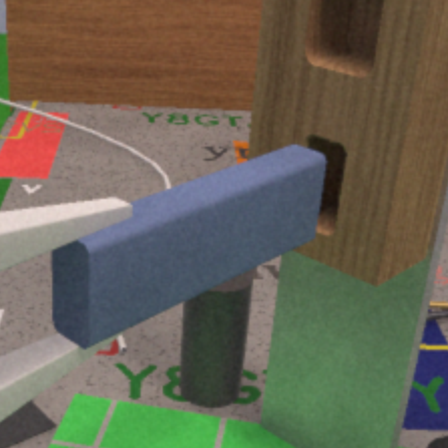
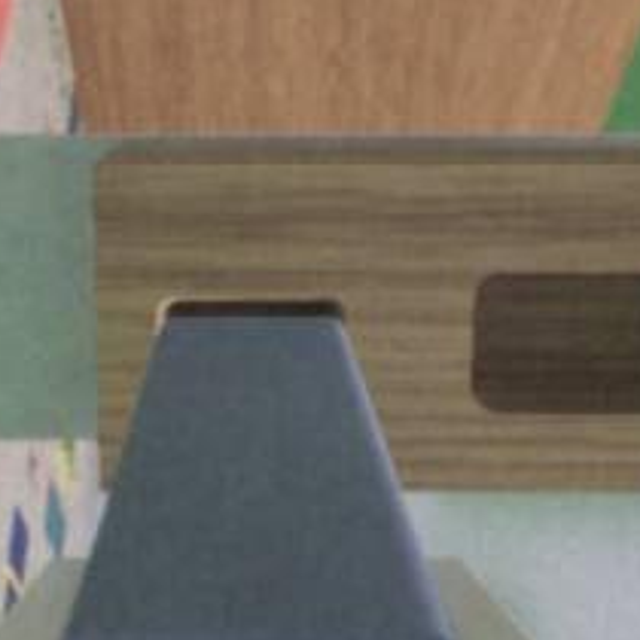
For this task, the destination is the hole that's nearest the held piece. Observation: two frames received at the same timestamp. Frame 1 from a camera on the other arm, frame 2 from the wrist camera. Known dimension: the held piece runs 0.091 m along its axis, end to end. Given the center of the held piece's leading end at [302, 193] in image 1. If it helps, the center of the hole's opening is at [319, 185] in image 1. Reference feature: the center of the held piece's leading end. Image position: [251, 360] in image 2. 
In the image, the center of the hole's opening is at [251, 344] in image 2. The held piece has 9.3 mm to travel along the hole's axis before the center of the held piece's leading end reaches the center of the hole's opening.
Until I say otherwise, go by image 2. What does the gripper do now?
It's lined up and straight, so slide it straight in.
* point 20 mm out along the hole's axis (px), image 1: [279, 202]
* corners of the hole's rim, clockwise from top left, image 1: [307, 135], [345, 147], [332, 235], [296, 220]
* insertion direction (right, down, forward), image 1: [0.71, -0.31, 0.63]
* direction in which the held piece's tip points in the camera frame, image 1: [0.71, -0.31, 0.63]
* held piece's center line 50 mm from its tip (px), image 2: [254, 490]
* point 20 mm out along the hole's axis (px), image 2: [252, 380]
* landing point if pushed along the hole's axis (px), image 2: [251, 344]
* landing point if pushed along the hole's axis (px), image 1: [320, 185]
